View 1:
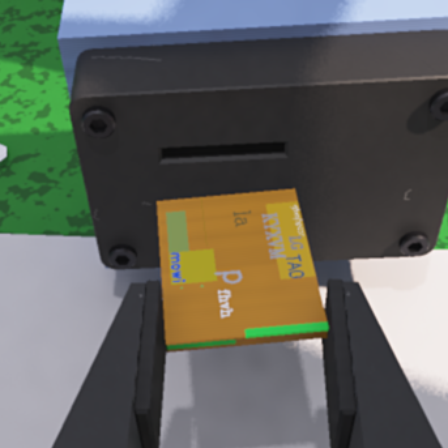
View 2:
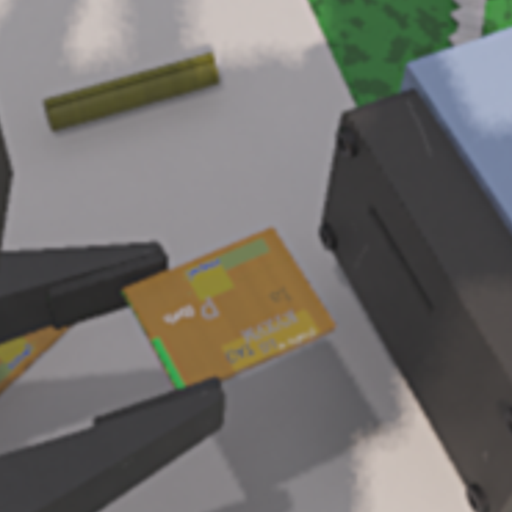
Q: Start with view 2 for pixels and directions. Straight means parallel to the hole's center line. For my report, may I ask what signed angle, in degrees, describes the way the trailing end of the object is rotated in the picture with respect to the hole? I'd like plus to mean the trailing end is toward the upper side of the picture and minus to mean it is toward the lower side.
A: -3°
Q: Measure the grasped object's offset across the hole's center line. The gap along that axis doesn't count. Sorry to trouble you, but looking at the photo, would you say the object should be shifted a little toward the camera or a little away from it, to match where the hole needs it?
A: away
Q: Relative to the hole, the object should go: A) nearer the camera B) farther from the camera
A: B
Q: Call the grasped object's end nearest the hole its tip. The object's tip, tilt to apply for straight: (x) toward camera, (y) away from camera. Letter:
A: x
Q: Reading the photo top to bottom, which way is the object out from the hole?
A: Toward the top
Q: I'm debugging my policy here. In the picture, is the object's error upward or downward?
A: Upward
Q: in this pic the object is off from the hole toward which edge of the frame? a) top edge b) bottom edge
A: a
